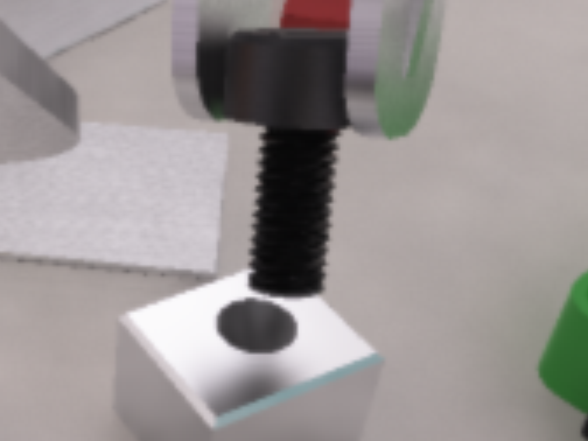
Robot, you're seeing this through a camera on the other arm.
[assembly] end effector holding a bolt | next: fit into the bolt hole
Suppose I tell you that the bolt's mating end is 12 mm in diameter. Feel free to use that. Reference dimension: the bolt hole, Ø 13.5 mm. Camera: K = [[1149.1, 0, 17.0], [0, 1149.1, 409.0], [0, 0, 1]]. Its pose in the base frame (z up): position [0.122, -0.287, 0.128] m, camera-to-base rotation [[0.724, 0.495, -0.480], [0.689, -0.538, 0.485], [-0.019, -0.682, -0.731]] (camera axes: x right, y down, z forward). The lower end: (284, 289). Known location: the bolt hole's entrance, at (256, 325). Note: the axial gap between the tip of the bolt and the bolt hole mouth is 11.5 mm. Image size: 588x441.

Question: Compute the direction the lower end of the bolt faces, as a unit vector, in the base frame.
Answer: [0.28, -0.33, -0.90]
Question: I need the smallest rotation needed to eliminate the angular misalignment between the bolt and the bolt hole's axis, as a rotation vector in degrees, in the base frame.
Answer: [20, 17, 0]
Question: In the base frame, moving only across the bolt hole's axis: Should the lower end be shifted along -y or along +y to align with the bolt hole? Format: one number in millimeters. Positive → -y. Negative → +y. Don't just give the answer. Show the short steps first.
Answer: Move right ≈ -3.3 mm, along [0.88, 0.47, 0.00]
Move farther from the camera ≈ 3.5 mm, along [-0.47, 0.88, 0.00]
y: -3.3 × 0.47 + 3.5 × 0.88 = 1.5 mm
Final answer: -1.5
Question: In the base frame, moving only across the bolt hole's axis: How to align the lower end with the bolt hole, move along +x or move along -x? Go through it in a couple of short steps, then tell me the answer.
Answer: Move right ≈ -3.3 mm, along [0.88, 0.47, 0.00]
Move farther from the camera ≈ 3.5 mm, along [-0.47, 0.88, 0.00]
x: -3.3 × 0.88 + 3.5 × -0.47 = -4.5 mm
Final answer: -x
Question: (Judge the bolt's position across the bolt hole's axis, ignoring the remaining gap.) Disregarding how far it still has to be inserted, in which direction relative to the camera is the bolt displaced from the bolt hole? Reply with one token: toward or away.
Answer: toward
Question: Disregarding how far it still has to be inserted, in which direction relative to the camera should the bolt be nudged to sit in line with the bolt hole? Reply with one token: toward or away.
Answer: away
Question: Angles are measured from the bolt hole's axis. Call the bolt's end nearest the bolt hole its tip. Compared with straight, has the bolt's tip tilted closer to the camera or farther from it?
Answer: Closer to the camera.
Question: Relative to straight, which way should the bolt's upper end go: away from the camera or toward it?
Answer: Its upper end should go toward the camera.
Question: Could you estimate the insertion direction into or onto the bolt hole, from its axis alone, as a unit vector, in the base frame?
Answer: [0.00, 0.00, -1.00]
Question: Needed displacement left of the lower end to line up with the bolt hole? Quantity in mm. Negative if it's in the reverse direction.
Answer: 3.3
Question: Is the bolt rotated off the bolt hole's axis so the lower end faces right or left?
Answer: right
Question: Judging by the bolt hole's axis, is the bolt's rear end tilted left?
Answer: yes
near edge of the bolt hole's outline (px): (250, 353)
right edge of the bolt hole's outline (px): (297, 332)
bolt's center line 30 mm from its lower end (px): (304, 87)
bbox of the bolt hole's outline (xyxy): [214, 298, 298, 354]
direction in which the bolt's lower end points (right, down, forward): [-0.01, 0.93, 0.37]
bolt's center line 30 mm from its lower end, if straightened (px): (318, 120)
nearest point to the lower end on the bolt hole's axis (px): (266, 271)
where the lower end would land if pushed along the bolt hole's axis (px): (274, 343)
